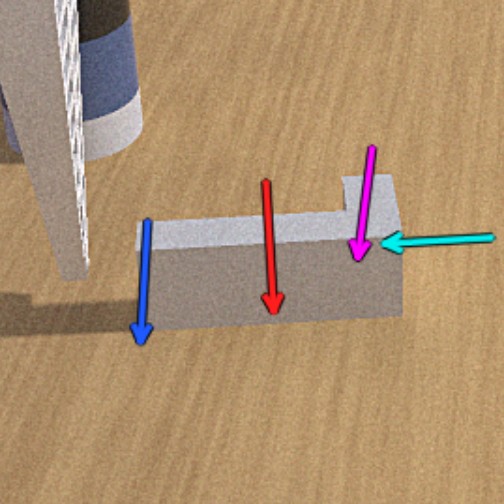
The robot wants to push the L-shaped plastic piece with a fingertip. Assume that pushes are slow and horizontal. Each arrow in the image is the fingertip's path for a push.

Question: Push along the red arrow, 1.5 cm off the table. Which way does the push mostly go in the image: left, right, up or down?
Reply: down

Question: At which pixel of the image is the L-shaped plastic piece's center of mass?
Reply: (291, 261)

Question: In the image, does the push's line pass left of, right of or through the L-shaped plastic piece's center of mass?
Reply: Left of it

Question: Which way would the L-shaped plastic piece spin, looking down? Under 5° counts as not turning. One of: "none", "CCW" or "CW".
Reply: CCW
